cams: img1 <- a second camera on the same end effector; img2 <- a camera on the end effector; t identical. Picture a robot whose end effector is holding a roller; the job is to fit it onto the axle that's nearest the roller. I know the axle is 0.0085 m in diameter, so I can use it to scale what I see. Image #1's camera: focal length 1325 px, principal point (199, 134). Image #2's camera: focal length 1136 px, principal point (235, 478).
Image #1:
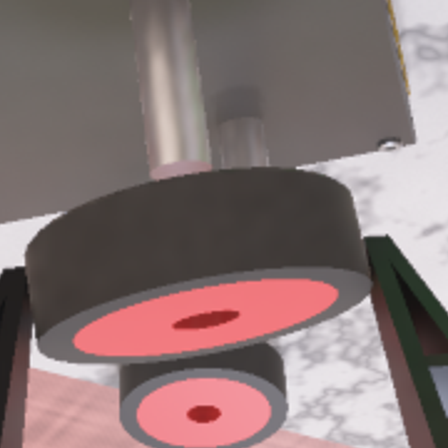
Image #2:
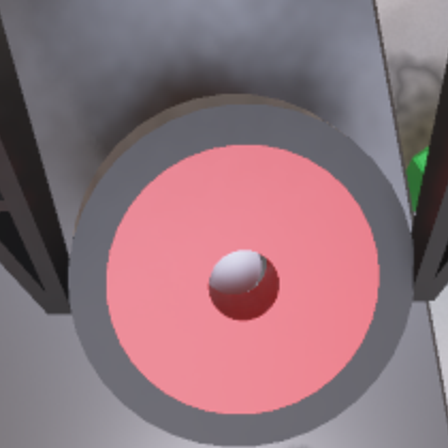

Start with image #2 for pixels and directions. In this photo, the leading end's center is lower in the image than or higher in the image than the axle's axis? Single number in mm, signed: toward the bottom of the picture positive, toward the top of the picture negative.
-2.8
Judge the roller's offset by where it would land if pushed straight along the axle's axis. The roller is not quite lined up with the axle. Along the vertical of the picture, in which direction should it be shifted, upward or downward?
Downward
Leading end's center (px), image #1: (188, 226)
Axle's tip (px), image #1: (181, 171)
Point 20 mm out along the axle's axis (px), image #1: (199, 315)
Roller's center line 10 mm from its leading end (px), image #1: (202, 299)
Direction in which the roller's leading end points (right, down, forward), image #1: [-0.18, -0.92, 0.35]
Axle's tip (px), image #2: (231, 267)
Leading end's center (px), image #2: (234, 262)
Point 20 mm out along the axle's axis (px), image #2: (238, 305)
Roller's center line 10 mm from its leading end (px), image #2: (241, 280)
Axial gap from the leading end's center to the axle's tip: 8.7 mm
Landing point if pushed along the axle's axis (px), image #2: (231, 247)
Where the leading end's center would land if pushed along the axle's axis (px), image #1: (180, 164)
